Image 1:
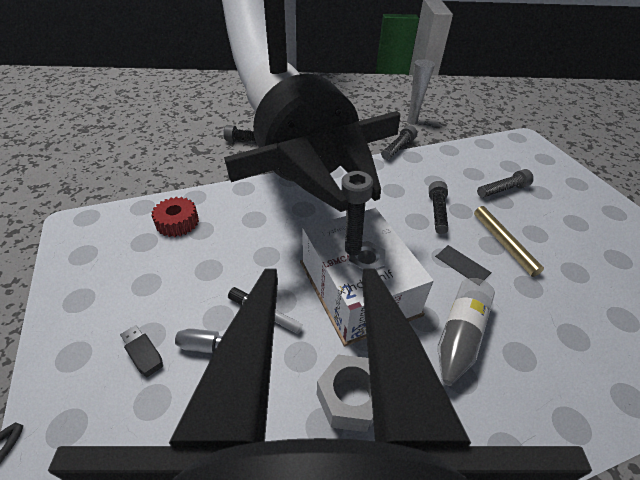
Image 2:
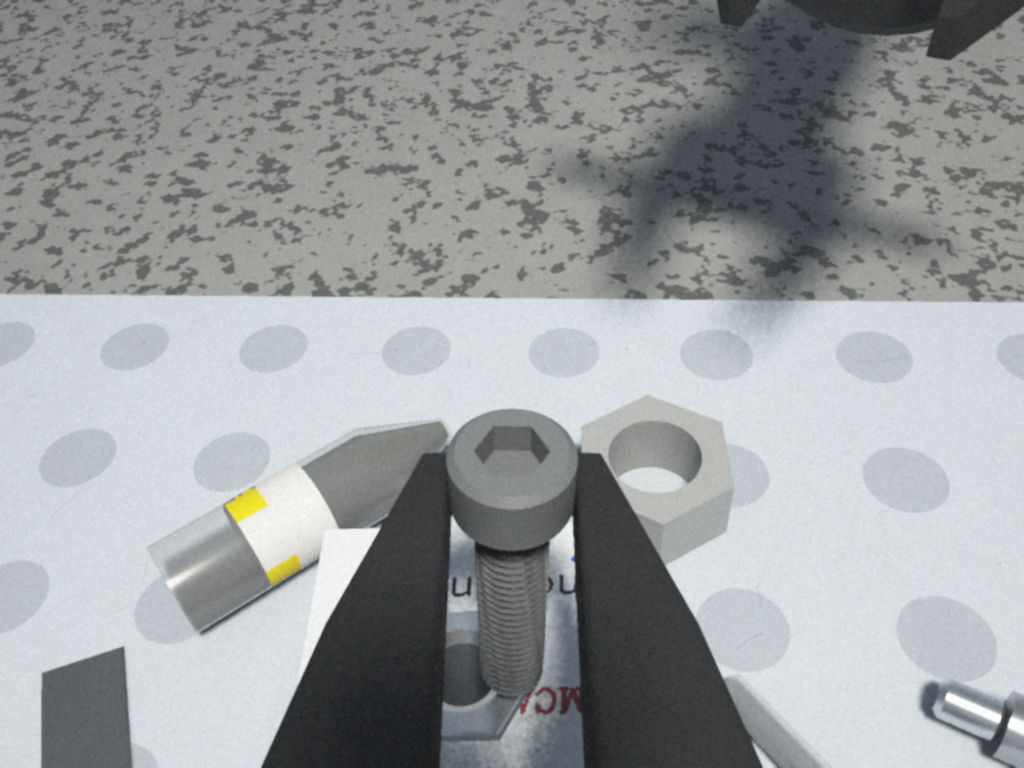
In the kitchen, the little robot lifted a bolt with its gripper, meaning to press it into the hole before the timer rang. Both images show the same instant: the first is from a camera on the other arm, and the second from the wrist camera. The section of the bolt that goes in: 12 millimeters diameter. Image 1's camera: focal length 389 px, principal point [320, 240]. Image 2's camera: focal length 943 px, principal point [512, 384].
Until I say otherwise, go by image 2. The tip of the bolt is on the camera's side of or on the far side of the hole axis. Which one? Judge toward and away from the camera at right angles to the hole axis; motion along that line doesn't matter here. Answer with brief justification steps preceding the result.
Image 2: tip at [512, 668], hole at [461, 669]
Image 1: tip at [353, 249], hole at [367, 255]
Let g be the gap along the axis, d the offset away from image 2's camera, and s the offset to the right in image 2
s ≈ 9.5 mm
In image 2 it looks -2.0 mm out along the axis: 0.47 g + 0.88 d - 0.05 s = -2.0
In image 1 it looks 2.0 mm out along the axis: 0.68 g - 0.51 d - 0.53 s = 2.0
Solving: g = 6.5 mm, d = -5.2 mm
Answer: camera's side

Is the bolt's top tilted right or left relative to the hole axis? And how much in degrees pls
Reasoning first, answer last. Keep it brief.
Tip at [512, 668]
50 mm back along its center line: [512, 506]
If it were straight, that would be at [491, 509]
The difference has a component of 21.0 px right
At about 6.67 px/mm, that's 21.0 / 6.67 = 3.1 mm
Its top leans asin(3.1 / 50) = 4° that way, so its tip points left
Answer: right, 4°
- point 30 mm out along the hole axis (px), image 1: [372, 224]
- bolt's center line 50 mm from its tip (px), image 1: [356, 196]
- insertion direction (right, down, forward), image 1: [-0.03, 0.70, 0.72]
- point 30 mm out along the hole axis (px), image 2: [444, 586]
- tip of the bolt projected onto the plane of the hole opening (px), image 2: [514, 684]
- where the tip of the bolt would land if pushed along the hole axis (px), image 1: [352, 255]

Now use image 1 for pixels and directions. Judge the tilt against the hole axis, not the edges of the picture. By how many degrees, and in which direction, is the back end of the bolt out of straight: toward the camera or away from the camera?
3°, toward the camera

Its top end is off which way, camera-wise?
Toward the camera.
